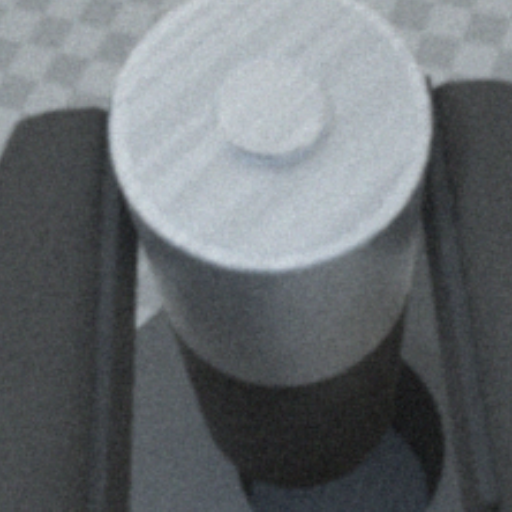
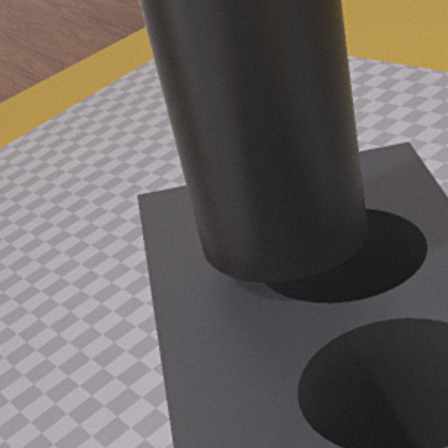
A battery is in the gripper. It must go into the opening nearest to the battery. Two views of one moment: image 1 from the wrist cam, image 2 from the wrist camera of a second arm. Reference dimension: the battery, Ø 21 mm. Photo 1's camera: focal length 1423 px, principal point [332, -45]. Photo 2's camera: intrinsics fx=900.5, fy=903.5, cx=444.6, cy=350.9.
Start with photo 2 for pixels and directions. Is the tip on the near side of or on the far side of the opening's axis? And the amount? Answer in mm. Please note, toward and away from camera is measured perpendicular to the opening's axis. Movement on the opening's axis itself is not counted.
Near side, 1 mm
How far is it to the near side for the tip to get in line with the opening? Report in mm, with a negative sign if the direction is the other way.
-1
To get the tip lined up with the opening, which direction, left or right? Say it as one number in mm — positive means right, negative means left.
7
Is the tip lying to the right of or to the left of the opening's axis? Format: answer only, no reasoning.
Left
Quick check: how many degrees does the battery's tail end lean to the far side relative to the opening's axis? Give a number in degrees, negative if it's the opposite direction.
0
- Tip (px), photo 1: [297, 386]
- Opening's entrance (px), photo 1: [339, 443]
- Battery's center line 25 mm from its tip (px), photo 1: [290, 317]
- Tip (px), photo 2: [286, 237]
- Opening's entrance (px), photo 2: [341, 252]
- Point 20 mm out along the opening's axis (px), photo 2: [321, 109]
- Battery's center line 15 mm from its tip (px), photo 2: [266, 128]
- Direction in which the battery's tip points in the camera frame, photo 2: [0.05, 0.77, 0.63]
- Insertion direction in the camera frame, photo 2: [0.05, 0.77, 0.63]
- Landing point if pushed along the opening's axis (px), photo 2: [290, 262]
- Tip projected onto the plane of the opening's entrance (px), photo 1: [298, 395]
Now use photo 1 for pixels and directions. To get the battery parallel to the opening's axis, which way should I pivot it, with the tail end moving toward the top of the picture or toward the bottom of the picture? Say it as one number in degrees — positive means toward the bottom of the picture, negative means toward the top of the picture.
0
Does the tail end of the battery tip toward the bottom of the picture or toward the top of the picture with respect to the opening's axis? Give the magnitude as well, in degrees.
0 degrees
